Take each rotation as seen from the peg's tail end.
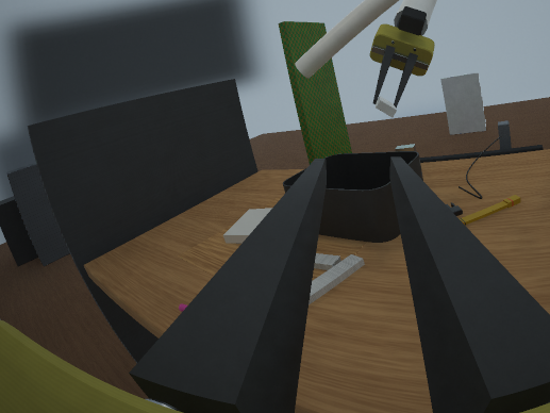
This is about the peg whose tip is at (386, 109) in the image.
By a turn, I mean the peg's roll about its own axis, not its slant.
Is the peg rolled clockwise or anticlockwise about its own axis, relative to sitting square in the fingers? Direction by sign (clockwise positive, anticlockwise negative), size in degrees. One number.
-12
